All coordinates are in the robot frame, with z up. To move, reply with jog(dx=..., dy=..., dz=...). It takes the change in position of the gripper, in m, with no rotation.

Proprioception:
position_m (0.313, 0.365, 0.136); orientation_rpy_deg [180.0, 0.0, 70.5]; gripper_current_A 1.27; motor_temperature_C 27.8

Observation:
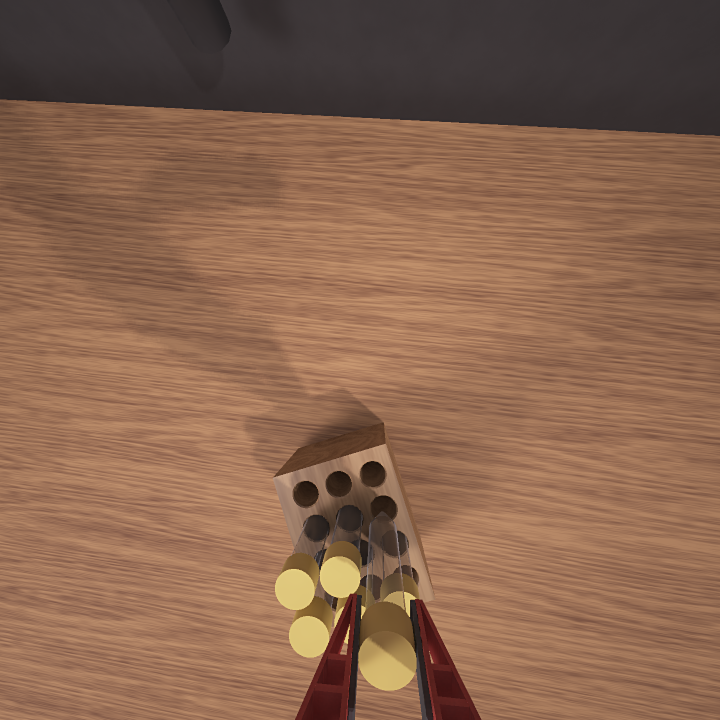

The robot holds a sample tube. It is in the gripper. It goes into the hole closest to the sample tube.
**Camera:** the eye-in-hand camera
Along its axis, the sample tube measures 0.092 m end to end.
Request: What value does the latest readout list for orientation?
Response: [180.0, 0.0, 70.5]
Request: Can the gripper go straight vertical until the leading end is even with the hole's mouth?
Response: jog(dx=0.000, dy=0.000, dz=0.000)
